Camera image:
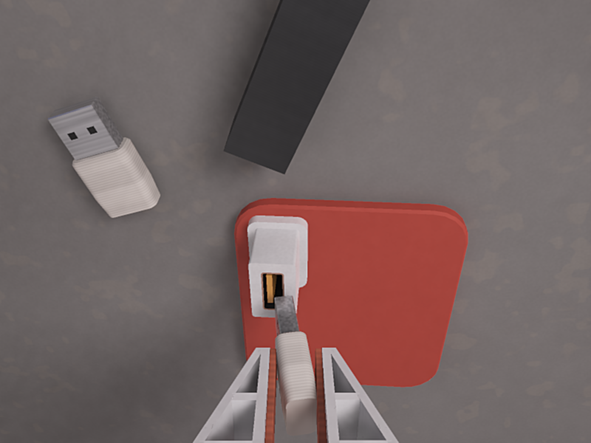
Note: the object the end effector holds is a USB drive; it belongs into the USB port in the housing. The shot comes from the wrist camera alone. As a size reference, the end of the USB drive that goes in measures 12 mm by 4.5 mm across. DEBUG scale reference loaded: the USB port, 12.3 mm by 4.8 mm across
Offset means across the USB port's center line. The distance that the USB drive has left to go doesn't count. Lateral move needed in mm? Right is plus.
-3.3 mm
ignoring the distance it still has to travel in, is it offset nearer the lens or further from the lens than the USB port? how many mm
further from the lens, 4.8 mm
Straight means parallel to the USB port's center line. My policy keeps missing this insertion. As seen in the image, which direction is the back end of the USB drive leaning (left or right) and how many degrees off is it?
Right, 12 degrees
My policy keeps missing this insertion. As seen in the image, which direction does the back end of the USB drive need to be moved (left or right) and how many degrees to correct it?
Left, 12 degrees
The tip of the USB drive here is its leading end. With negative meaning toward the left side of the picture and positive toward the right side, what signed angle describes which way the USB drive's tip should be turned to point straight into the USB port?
+12°
